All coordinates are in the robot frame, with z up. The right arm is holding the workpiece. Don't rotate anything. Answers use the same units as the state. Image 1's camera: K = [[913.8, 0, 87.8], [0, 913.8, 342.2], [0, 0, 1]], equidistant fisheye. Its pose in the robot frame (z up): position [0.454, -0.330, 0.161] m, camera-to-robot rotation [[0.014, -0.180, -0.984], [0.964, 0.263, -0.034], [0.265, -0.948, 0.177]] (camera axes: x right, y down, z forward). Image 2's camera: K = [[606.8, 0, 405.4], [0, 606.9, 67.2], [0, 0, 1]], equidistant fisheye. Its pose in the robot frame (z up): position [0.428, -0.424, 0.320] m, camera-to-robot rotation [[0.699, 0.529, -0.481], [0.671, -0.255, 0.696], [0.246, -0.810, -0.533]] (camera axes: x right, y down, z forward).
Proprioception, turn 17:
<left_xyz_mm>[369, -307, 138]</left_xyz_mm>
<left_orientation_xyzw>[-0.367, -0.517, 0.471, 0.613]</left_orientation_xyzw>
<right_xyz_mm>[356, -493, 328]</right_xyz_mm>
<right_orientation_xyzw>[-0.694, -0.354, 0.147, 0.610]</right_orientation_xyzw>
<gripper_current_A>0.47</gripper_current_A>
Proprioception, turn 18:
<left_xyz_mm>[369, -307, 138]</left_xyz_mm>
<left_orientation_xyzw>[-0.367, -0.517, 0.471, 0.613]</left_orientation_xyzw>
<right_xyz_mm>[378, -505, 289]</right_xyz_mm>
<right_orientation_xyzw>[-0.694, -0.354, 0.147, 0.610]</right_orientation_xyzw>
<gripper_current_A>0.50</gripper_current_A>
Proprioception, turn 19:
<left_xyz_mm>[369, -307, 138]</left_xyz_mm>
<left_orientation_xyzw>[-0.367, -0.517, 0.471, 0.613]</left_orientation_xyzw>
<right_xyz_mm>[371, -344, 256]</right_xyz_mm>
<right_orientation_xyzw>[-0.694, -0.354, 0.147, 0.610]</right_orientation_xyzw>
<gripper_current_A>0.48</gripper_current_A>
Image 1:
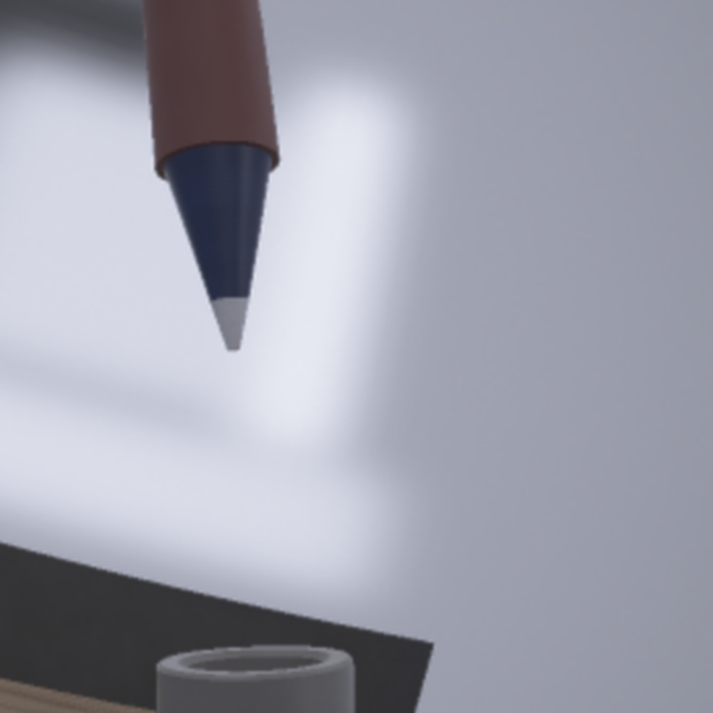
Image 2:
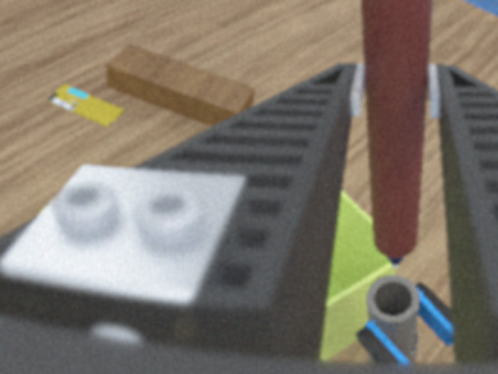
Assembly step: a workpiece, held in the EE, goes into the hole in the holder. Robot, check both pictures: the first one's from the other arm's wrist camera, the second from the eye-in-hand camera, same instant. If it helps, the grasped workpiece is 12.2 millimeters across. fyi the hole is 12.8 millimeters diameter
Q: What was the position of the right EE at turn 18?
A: [378, -505, 289]
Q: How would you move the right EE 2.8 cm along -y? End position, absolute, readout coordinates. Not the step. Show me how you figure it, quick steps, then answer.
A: Now at [371, -344, 256]
Move by [0, -28, 0]
x: 371 + 0 = 371
y: -344 - 28 = -372
z: 256 + 0 = 256
Final answer: [371, -372, 256]
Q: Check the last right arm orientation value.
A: [-0.694, -0.354, 0.147, 0.610]
